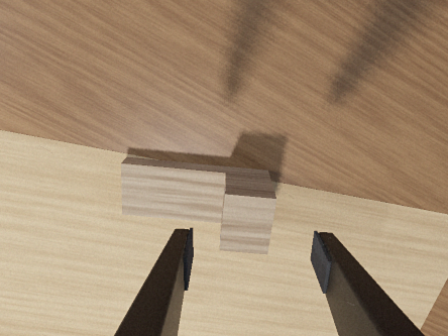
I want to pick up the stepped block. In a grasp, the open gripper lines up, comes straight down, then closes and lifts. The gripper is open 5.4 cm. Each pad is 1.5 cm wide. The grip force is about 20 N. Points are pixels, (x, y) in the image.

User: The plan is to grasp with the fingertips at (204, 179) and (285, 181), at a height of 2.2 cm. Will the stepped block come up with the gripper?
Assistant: Yes.
